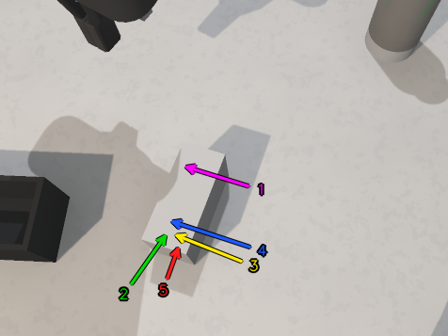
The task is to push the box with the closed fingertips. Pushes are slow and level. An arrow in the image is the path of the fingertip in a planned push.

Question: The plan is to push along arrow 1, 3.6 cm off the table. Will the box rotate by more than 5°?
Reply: Yes
